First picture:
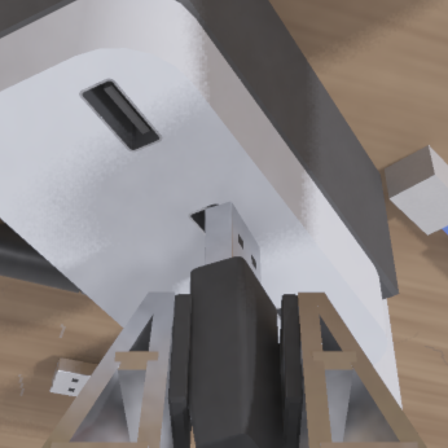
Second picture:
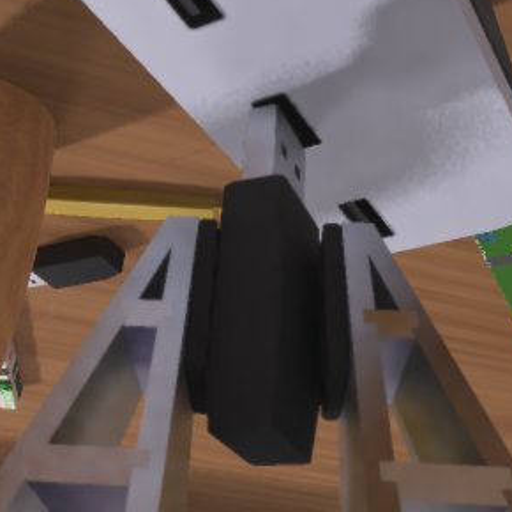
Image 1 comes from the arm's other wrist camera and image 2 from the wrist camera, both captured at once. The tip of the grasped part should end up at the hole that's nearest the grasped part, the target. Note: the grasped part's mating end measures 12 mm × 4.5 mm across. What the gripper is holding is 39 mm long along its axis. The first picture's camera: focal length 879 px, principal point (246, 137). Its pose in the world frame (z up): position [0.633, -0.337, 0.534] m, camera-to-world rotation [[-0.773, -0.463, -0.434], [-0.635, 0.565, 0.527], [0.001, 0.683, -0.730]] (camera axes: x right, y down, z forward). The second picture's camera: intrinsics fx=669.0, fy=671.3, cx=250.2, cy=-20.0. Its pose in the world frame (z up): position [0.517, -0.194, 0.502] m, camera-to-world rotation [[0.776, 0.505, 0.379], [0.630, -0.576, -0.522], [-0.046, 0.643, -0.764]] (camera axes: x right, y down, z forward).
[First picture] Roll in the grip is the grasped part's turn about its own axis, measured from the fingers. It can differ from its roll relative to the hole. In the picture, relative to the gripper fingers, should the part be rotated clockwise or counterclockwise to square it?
It should be rotated clockwise.

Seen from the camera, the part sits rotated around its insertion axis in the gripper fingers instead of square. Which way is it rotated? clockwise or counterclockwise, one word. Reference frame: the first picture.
counterclockwise
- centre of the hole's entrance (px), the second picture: (288, 123)
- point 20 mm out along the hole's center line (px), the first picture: (220, 340)
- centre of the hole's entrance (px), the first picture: (223, 232)
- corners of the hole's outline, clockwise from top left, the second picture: (252, 103), (283, 92), (323, 143), (292, 152)
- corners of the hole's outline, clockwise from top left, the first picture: (189, 214), (217, 204), (256, 250), (229, 259)

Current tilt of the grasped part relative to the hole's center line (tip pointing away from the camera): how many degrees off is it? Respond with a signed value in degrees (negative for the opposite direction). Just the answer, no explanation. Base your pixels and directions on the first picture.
1
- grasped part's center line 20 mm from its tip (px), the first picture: (235, 334)
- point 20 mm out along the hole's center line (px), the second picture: (288, 257)

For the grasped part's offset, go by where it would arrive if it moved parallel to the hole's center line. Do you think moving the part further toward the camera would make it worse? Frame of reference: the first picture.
Yes

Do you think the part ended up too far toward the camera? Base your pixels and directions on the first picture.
Yes
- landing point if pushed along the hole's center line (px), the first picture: (233, 226)

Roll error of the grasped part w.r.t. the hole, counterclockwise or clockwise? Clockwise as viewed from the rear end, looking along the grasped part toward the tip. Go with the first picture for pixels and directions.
clockwise

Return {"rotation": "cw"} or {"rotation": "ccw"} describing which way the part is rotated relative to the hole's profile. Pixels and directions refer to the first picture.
{"rotation": "cw"}
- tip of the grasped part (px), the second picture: (277, 130)

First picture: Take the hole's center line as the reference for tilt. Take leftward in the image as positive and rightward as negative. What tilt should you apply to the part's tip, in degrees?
-2°
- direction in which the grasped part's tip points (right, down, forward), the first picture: [-0.03, -0.67, 0.74]
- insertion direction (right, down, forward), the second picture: [0.05, -0.64, 0.76]
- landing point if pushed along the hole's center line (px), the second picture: (277, 129)
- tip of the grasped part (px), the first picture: (233, 228)
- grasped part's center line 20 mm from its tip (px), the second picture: (270, 265)
